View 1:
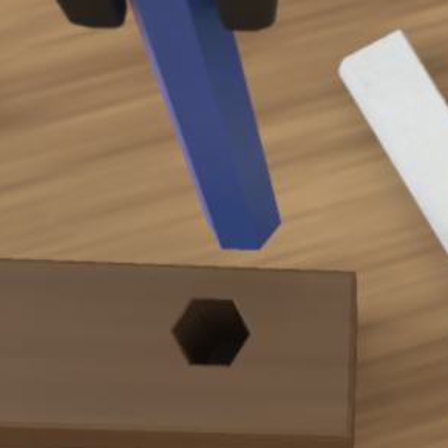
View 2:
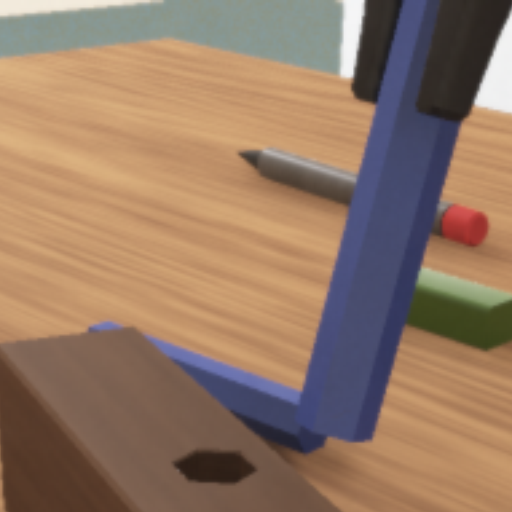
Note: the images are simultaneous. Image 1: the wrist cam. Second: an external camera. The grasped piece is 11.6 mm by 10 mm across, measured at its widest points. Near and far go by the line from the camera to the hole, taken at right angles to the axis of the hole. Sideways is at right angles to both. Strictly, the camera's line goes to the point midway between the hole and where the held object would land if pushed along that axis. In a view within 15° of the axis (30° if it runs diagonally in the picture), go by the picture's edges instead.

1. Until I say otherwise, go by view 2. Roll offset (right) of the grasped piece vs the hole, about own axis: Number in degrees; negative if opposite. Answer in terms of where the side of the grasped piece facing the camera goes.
-2
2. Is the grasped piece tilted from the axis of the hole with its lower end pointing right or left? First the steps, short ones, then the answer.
Lower end at (333, 430)
30 mm back along its center line: (390, 219)
If it were straight, that would be at (346, 220)
The difference has a component of 46.8 px right
At about 7.44 px/mm, that's 46.8 / 7.44 = 6.3 mm
Its top leans asin(6.3 / 30) = 12° that way, so its lower end points left
Final answer: Left
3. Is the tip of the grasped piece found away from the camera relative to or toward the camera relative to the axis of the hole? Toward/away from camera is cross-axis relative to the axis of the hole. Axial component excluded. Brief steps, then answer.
View 2: lower end at (333, 430), hole at (215, 465)
View 1: lower end at (244, 222), hole at (211, 331)
Let g be the gap along the axis, d the offset away from view 2's camera, and s the offset to the right in view 2
s ≈ 16.7 mm
In view 2 it looks 5.3 mm out along the axis: 0.91 g + 0.42 d - 0.02 s = 5.3
In view 1 it looks 12.0 mm out along the axis: 0.27 g + 0.83 d + 0.5 s = 12.0
Solving: g = 4.9 mm, d = 2.8 mm
Final answer: Away
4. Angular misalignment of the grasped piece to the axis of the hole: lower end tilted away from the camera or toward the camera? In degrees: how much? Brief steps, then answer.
If it were straight, the grasped piece would be seen about 67° from end-on
It's seen about 79° from end-on
Its top leans 79 - 67 = 12° away from the camera, so its lower end points toward the camera
Final answer: 12 degrees toward
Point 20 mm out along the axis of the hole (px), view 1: (191, 297)
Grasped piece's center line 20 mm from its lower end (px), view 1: (218, 136)
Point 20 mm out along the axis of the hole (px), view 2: (217, 331)
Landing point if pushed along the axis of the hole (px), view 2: (331, 461)
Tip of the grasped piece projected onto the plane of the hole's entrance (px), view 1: (247, 232)
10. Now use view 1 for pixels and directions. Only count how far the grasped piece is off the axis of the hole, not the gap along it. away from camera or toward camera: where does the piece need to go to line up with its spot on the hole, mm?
toward camera, 12.5 mm
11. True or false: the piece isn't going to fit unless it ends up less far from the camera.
True
